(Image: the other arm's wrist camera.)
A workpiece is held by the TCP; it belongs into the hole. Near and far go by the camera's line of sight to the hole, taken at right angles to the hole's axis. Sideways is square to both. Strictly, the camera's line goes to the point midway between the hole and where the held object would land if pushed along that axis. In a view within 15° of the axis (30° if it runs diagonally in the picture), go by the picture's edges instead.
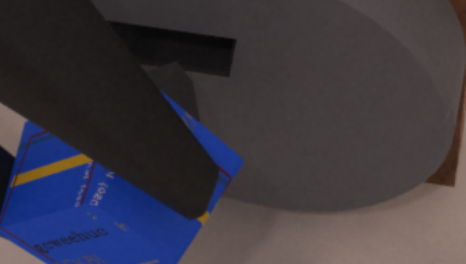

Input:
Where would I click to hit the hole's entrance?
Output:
(173, 50)
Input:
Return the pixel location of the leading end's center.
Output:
(161, 79)
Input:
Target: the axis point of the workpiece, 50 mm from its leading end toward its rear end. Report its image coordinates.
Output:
(90, 238)
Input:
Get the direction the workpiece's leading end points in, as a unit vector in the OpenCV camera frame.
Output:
[0.17, -0.73, 0.66]
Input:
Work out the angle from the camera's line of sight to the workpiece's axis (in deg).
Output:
56°
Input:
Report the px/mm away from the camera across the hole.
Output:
2.1
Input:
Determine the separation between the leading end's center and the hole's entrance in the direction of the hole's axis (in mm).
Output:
9.2 mm
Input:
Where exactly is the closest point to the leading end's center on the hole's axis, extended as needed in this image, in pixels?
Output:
(162, 74)
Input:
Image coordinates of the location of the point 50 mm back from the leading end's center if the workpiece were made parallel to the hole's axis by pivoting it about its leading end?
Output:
(90, 238)
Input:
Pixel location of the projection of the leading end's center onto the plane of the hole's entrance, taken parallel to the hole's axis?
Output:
(172, 55)
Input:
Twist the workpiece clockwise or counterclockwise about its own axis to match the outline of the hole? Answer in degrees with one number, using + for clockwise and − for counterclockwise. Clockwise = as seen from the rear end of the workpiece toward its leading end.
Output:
+36
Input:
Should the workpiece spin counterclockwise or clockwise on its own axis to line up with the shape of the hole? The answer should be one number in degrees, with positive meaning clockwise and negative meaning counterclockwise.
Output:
+36
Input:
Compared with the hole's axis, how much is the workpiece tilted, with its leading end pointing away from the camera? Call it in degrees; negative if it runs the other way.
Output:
0
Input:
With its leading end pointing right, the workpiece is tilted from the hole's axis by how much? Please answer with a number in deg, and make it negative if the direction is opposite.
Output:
0
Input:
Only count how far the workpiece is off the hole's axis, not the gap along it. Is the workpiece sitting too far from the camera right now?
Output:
Yes
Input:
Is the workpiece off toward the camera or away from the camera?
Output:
away from the camera
